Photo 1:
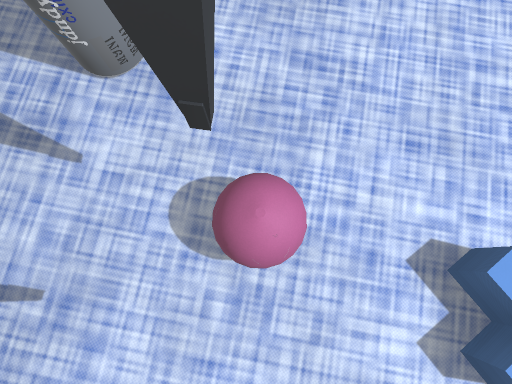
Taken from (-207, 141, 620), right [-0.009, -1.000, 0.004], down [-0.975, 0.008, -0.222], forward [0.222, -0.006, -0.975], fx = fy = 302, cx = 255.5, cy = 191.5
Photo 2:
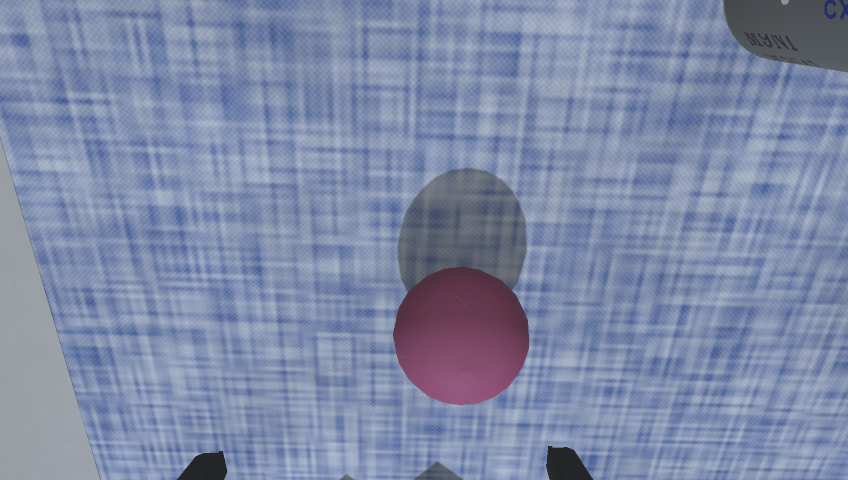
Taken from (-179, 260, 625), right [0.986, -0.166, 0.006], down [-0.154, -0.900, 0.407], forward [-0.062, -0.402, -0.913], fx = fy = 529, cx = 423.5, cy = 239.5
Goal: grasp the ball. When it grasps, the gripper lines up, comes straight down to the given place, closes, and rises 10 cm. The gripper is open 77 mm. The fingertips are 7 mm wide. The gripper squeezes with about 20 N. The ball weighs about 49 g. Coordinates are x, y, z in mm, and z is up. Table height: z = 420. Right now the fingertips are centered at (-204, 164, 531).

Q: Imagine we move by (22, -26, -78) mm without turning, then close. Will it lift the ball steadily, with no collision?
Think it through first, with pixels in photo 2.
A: Open fingertips: (366, 346) and (563, 343)
Their height above the table: 33 mm
Way in: clear.
The fingers overlap it by 21 mm from their tips.
Width at the pads: 51 mm
Once gripped, the pads press on it about 10° from head-on.
Weight: about 49 g
Center of mass: (460, 334), 1 mm horizontally from the middle of where it's gripped
The pads can hold that.
Answer: Yes

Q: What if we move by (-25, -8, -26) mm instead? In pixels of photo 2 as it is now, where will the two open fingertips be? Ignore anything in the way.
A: (182, 421) and (445, 417)
